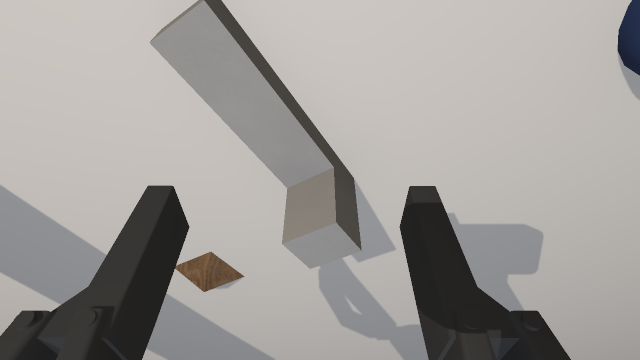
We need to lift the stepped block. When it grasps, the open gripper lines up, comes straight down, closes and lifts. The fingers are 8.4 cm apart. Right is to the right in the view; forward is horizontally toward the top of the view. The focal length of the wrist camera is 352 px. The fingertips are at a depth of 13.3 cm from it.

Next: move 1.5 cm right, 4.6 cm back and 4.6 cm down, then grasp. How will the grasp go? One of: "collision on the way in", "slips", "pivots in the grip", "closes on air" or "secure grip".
secure grip
